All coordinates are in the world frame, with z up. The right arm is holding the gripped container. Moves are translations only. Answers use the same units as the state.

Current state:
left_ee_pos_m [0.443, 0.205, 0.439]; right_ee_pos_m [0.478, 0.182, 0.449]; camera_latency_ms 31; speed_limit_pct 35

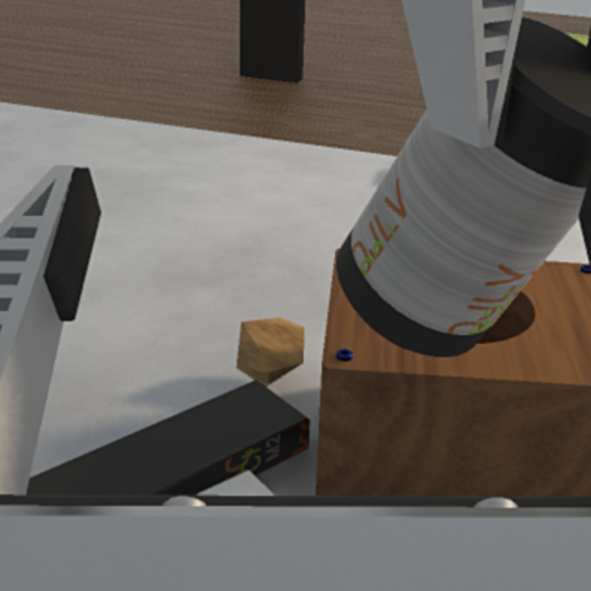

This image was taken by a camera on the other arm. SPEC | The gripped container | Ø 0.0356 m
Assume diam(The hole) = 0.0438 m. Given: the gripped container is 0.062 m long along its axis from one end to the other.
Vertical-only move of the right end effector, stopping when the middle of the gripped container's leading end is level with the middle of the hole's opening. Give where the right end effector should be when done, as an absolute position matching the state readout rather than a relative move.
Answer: [0.478, 0.182, 0.419]
